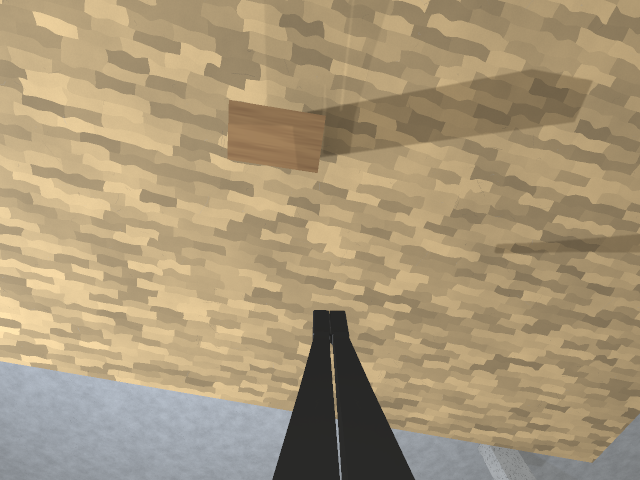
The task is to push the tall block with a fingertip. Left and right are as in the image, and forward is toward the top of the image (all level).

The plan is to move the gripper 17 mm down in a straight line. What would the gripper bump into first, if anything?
Nothing
